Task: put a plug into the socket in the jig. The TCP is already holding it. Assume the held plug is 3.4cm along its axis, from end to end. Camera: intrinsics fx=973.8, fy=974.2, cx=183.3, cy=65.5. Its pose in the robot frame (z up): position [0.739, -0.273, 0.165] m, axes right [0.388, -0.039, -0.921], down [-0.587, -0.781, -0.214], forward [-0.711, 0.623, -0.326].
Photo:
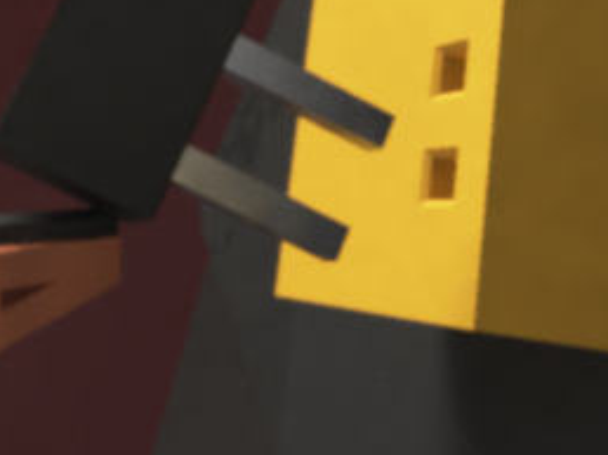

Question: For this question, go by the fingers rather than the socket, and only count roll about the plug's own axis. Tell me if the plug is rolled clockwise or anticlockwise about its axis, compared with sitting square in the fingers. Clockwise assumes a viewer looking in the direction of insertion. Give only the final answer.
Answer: anticlockwise
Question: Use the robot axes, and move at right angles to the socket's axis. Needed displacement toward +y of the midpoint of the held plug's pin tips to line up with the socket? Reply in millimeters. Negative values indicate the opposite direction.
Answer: 11.2
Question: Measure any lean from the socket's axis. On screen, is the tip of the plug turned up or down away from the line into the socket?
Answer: down
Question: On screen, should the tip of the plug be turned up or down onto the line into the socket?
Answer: up
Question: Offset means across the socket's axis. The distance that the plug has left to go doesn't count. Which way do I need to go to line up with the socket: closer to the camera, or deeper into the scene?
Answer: Deeper into the scene.
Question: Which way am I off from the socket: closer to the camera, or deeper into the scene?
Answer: Closer to the camera.
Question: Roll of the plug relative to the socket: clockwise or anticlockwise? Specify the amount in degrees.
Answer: clockwise, 0.7 degrees
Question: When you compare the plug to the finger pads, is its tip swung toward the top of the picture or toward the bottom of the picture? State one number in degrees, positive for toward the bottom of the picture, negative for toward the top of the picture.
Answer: 27.0
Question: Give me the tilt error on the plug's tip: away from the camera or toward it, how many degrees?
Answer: Toward the camera, 11.9°
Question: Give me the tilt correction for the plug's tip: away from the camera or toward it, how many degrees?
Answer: Away from the camera, 11.9°
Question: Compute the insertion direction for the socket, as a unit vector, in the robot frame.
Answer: [0.00, 0.00, -1.00]
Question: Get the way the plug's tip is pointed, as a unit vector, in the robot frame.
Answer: [0.00, -0.32, -0.95]
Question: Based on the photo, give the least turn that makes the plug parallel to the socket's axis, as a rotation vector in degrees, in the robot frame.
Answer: [19, 0, 0]
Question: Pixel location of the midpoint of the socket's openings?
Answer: (443, 122)
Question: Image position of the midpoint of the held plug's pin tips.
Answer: (360, 188)
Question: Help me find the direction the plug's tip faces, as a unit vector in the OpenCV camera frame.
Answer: [0.88, 0.45, 0.11]
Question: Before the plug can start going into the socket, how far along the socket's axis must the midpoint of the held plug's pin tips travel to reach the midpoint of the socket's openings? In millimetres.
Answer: 12.8 mm
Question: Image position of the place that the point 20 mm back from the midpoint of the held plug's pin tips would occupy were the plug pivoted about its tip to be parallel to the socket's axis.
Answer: (172, 151)
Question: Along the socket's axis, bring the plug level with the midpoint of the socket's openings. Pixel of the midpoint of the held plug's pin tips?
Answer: (467, 210)
